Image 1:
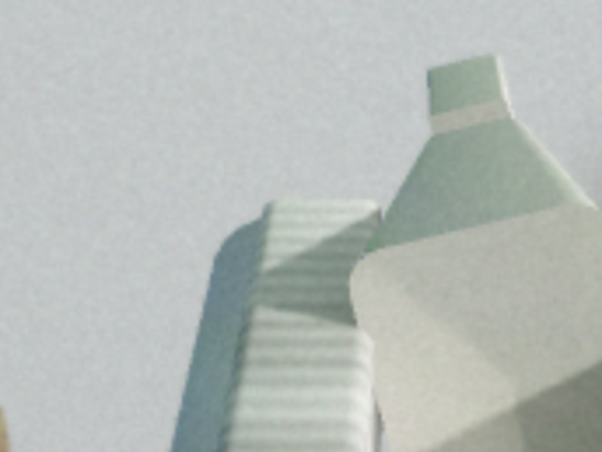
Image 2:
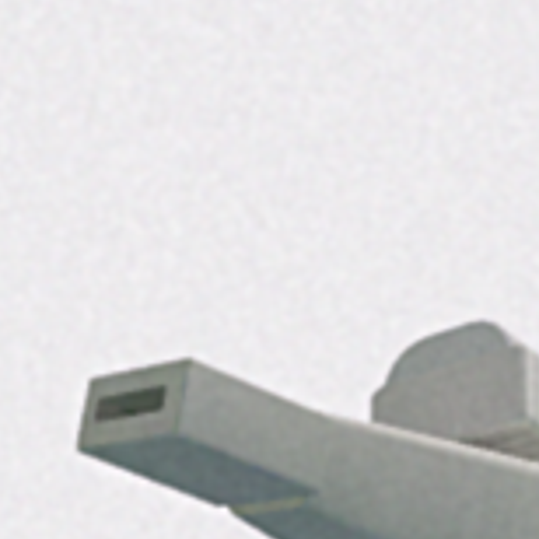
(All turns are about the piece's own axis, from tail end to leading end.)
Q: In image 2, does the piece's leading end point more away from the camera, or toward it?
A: toward
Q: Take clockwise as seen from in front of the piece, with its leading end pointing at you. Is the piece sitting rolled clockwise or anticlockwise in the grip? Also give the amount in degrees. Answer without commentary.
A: 13.5° clockwise
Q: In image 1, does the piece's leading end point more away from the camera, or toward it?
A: away
